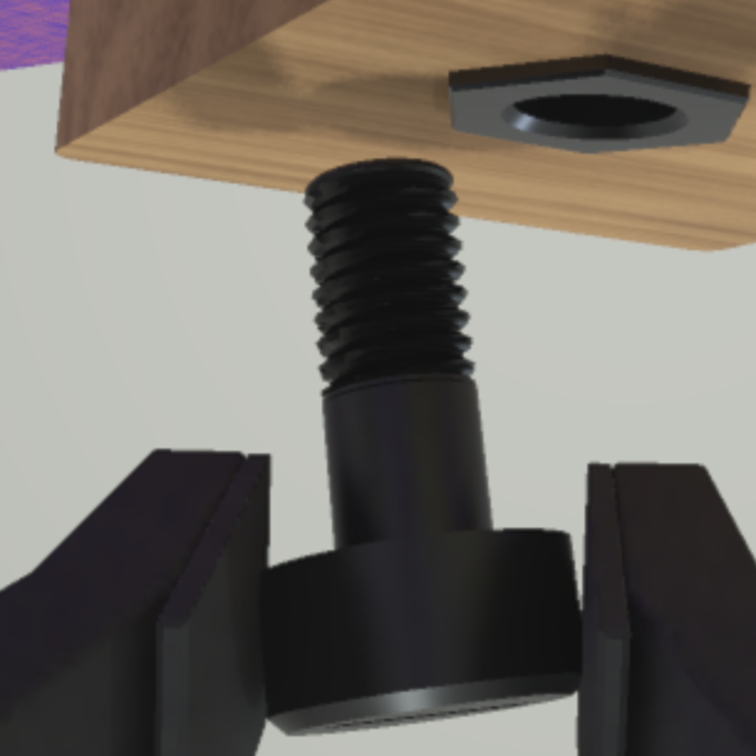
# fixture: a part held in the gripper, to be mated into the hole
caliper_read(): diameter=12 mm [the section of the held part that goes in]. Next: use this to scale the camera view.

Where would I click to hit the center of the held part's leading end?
[379, 181]

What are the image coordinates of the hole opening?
[594, 118]

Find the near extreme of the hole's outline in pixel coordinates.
[600, 97]

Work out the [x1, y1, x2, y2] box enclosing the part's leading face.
[304, 156, 452, 204]

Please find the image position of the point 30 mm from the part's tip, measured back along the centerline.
[417, 571]

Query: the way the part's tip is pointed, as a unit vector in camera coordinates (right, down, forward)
[-0.14, -0.93, 0.33]

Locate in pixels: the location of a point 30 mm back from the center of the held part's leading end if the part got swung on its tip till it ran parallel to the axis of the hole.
[355, 577]

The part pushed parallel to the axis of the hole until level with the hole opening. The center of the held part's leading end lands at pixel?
[383, 112]

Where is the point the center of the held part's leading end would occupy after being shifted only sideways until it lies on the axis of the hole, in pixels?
[592, 187]

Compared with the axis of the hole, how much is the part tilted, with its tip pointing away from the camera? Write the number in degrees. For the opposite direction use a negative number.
6.3

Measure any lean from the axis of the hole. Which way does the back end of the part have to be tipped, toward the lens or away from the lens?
Away from the lens

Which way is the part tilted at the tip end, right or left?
Left

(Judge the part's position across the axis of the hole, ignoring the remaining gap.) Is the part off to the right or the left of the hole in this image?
The left

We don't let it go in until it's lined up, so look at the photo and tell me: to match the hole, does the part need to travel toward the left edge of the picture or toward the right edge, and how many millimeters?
Toward the right edge, 17 mm
